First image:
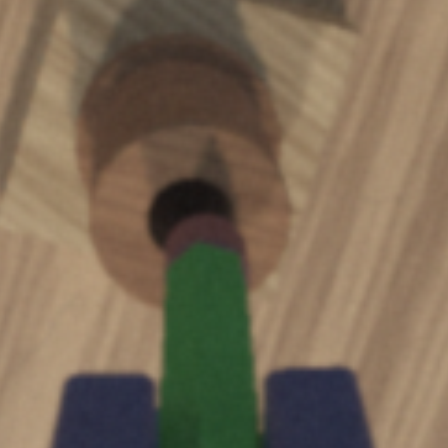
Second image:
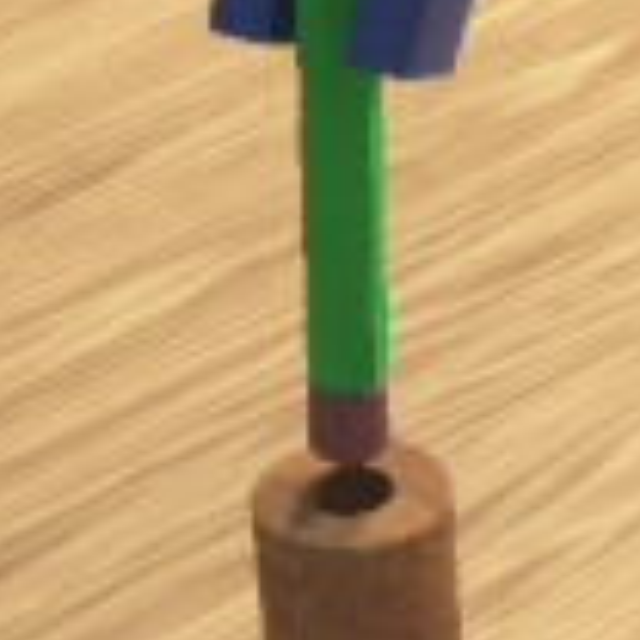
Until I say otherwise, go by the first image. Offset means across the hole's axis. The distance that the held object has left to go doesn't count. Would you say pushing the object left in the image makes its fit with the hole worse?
No
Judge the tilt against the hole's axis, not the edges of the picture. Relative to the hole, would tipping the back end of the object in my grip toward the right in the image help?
Yes
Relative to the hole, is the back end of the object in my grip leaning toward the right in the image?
No
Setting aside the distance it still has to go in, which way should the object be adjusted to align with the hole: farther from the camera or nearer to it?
Nearer
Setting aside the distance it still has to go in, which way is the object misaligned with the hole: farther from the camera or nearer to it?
Farther
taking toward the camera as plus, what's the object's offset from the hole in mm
-2.6 mm
